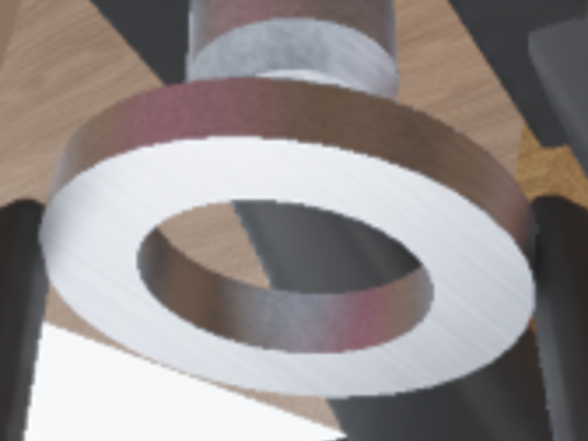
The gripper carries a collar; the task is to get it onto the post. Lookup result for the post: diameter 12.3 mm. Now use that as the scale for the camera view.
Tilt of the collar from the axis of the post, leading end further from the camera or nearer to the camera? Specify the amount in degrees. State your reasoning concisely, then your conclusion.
If it were straight, the collar would be seen about 57° from end-on
It's seen about 58° from end-on
Its back end leans 58 - 57 = 1° further from the camera, so its leading end points nearer to the camera
So: 1° nearer
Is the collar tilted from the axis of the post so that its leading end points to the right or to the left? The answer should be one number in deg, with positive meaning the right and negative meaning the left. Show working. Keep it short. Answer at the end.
Leading end at (293, 220)
10 mm back along its center line: (270, 376)
If it were straight, that would be at (294, 375)
The difference has a component of 24.5 px to the left
At about 18.46 px/mm, that's 24.5 / 18.46 = 1.3 mm
Its back end leans asin(1.3 / 10) = 7° that way, so its leading end points to the right
So: +7
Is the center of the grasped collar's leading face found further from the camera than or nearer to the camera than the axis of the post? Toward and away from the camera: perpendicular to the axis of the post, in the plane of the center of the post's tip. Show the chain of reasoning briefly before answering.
Leading end at (293, 220), post at (293, 114)
Gap along the axis ≈ 3.8 mm
Pushed straight on, it lands at (293, 165)
Its miss has a component of 51.3 px further from the camera
Scale that way ≈ 10.05 px/mm
Offset = 51.3 / 10.05 = 5.1 mm
So: further
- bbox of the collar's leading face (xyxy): [55, 73, 536, 337]
